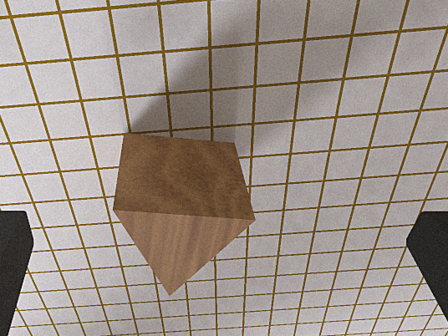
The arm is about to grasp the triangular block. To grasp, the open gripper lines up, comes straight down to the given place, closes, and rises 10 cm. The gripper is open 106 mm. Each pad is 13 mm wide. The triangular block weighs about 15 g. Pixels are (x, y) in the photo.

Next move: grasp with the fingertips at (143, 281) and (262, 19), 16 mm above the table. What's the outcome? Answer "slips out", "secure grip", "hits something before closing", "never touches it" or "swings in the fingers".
secure grip
